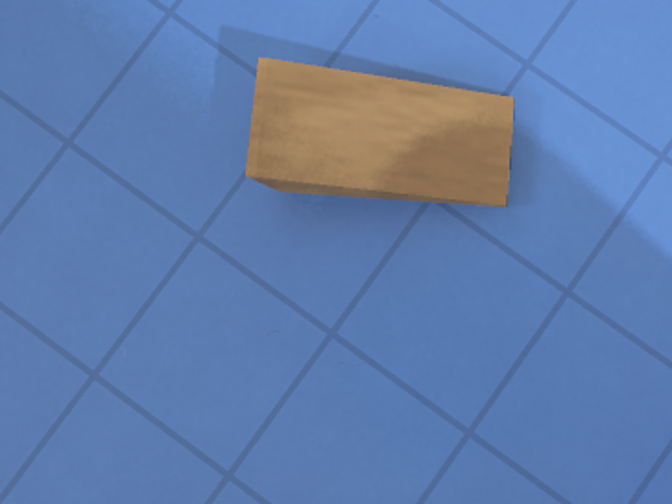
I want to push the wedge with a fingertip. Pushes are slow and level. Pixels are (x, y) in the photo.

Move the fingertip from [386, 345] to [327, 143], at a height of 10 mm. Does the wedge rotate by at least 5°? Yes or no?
Yes
